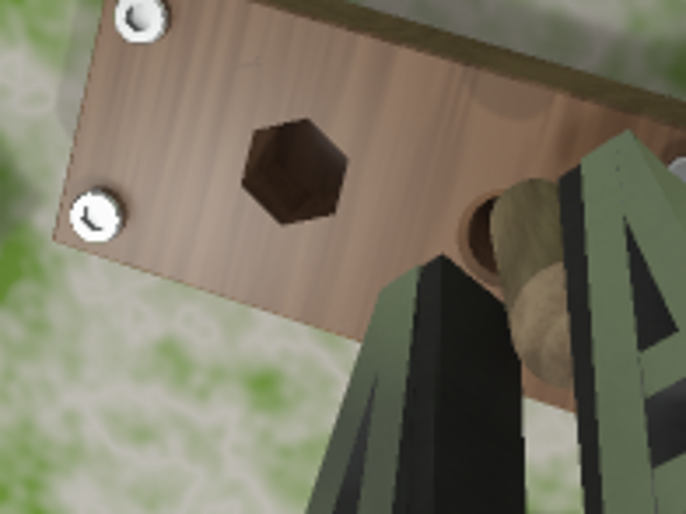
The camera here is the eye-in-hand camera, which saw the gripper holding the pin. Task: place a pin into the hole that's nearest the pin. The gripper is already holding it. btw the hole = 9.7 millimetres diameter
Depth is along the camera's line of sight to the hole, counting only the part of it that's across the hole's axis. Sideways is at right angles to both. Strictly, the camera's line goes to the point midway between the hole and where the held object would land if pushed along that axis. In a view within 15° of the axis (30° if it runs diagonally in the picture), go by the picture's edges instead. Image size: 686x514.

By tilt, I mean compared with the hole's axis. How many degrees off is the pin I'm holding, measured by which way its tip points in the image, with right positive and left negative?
-8°

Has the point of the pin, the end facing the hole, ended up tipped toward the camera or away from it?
Away from it

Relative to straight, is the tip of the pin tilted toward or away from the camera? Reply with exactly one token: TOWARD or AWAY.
AWAY

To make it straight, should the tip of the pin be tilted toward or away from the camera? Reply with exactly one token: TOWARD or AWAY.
TOWARD

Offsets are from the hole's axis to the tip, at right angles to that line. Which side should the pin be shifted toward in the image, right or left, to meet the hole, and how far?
Left, 2 mm

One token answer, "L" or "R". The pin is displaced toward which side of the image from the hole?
R

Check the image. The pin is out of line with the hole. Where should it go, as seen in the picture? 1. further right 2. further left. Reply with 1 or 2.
2

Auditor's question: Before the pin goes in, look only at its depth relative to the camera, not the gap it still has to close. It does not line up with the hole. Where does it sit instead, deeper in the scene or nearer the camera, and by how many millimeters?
Nearer the camera, 7 mm
